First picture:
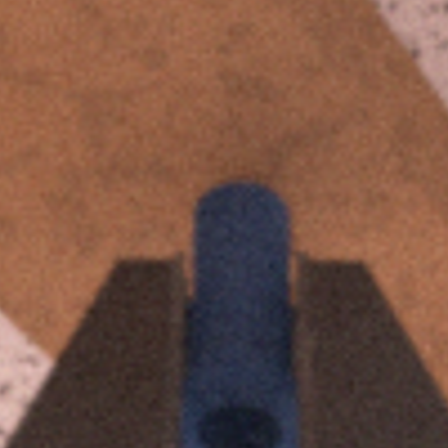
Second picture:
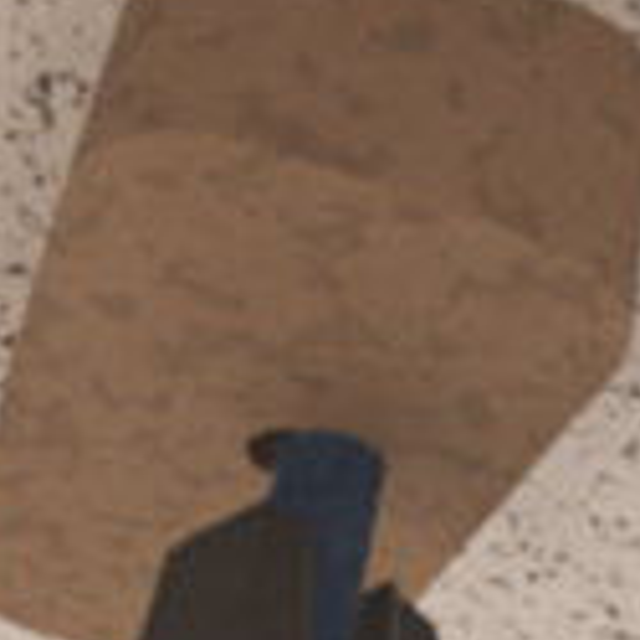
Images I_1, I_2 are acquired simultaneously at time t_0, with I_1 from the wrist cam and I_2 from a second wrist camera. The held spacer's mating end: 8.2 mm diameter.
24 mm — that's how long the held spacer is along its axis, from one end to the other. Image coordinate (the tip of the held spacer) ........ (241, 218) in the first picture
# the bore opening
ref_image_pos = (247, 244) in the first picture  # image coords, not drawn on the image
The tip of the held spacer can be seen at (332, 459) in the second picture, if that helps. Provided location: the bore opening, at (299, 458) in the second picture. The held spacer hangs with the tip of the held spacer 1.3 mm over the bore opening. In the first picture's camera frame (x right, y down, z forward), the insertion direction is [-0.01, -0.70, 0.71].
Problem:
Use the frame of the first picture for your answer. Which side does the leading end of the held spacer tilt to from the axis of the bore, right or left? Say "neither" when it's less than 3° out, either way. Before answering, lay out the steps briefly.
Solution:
Leading end at (241, 218)
20 mm back along its center line: (240, 393)
If it were straight, that would be at (240, 393)
The difference has a component of 0.0 px right
At about 13.25 px/mm, that's 0.0 / 13.25 = 0.0 mm
Its tail end leans asin(0.0 / 20) = 0° that way
=> neither

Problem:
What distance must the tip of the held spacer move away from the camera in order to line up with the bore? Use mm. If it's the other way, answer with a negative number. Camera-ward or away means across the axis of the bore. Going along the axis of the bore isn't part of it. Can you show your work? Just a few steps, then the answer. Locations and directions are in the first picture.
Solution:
The first picture: leading end at (241, 218), bore at (247, 244)
The second picture: leading end at (332, 459), bore at (299, 458)
Let g be the gap along the axis, d the offset away from the first picture's camera, and s the offset to the right in the first picture
s ≈ -0.5 mm
In the first picture it looks -2.1 mm out along the axis: 0.67 g + 0.74 d = -2.1
In the second picture it looks 2.4 mm across the axis (right is positive): -0.68 d + 0.73 s = 2.4
Solving: g = 1.4 mm, d = -4.1 mm
=> 4.1

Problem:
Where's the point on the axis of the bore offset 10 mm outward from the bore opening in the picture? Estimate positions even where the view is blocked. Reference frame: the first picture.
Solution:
(247, 326)

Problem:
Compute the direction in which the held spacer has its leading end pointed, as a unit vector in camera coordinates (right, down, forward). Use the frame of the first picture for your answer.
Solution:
[-0.01, -0.70, 0.71]

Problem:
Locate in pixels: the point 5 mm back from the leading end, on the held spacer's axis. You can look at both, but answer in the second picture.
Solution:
(319, 518)

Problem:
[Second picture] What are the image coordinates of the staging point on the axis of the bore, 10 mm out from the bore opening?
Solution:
(273, 576)

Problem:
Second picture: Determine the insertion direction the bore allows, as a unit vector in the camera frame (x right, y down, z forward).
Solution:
[0.16, -0.87, 0.46]

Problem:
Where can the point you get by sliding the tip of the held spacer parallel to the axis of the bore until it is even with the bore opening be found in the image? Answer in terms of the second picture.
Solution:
(335, 444)

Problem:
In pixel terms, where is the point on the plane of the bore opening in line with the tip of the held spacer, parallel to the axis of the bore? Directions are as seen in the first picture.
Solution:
(241, 208)
